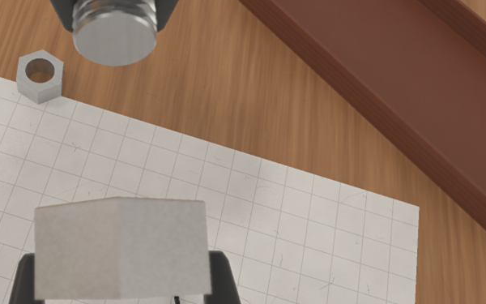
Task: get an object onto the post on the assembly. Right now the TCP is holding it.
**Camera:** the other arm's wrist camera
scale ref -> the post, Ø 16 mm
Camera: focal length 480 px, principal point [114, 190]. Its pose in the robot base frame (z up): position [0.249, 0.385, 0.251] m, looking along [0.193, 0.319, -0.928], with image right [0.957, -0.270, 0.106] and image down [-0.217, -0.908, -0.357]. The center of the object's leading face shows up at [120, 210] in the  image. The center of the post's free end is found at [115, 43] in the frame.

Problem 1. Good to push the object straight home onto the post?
Not yet. Swing the object's rear end 10° nearer to the camera, pivoting on its leading end. Move the object 0.8 mm to the left and 1.8 mm nearer to the camera. Then guide it straight on.

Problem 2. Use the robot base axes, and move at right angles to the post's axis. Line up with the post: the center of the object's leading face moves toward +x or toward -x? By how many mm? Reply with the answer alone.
-x, 1.0 mm

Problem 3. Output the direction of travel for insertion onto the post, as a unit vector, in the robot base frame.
[0.27, 0.96, 0.02]

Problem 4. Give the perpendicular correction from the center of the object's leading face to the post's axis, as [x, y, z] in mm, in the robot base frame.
[-1.0, 0.2, 1.7]

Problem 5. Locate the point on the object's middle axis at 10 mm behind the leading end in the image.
[123, 271]

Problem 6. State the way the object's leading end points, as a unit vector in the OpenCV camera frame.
[-0.03, -0.99, 0.17]

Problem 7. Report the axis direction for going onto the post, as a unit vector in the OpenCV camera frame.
[0.00, -0.94, 0.34]

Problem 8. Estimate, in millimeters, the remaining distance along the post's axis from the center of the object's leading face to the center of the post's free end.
31.6 mm

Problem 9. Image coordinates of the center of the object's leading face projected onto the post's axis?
[115, 206]

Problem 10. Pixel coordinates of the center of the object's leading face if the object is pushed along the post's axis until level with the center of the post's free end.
[119, 49]

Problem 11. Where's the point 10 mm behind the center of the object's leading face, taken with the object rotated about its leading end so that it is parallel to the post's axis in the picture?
[121, 270]
